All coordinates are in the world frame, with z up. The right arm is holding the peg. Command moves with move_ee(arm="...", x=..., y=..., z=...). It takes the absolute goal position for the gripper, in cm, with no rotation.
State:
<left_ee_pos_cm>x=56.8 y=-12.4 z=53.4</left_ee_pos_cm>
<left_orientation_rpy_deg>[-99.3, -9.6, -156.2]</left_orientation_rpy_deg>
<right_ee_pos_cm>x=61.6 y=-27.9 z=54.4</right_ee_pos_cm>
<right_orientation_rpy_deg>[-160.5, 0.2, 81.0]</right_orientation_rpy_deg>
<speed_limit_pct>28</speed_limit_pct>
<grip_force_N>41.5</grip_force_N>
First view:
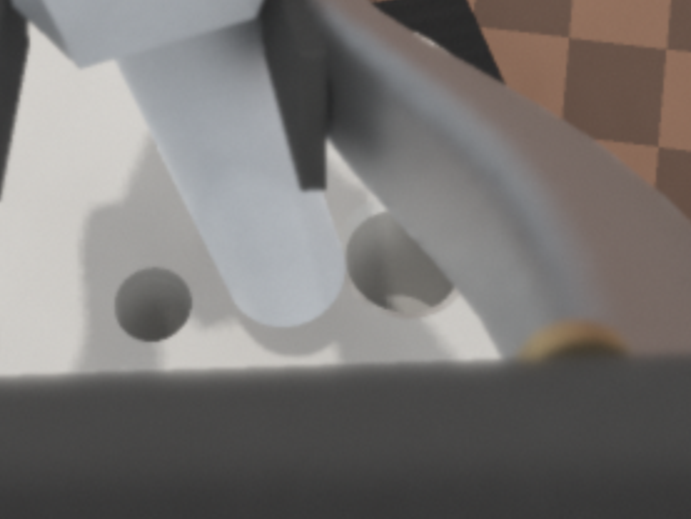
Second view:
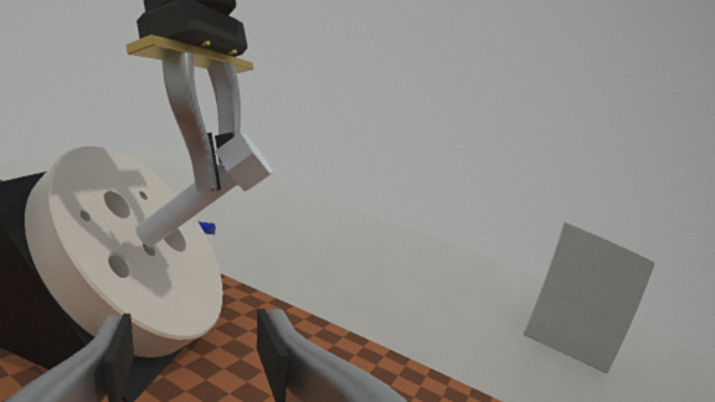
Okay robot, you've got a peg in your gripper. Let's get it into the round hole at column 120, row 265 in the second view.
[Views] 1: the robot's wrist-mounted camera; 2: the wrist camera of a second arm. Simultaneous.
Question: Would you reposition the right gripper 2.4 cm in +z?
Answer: move_ee(arm="right", x=61.6, y=-27.9, z=56.8)
